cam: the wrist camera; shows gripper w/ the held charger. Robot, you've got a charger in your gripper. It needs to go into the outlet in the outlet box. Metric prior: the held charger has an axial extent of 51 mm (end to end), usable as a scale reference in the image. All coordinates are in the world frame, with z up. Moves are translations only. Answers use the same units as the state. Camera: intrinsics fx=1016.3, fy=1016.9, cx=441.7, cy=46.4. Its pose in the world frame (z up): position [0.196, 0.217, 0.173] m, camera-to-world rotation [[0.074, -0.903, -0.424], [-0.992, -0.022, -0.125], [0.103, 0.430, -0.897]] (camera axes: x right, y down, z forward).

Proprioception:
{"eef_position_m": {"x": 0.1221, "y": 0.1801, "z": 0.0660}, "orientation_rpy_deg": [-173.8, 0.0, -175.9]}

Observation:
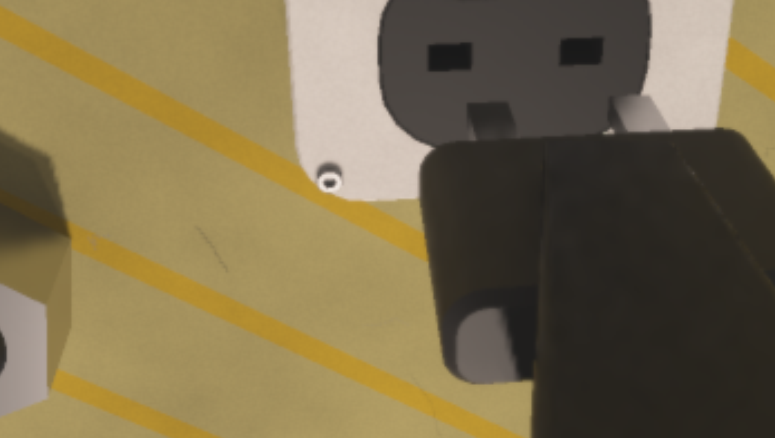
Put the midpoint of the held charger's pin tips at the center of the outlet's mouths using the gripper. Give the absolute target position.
{"x": 0.1241, "y": 0.1843, "z": 0.0513}
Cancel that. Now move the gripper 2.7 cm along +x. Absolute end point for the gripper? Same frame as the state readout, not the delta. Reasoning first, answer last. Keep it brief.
Now at {"x": 0.1221, "y": 0.1801, "z": 0.0660}
Move by {"x": 0.0270, "y": 0.0000, "z": 0.0000}
x: 0.1221 + 0.0270 = 0.1491
y: 0.1801 + 0.0000 = 0.1801
z: 0.0660 + 0.0000 = 0.0660
Answer: {"x": 0.1491, "y": 0.1801, "z": 0.0660}
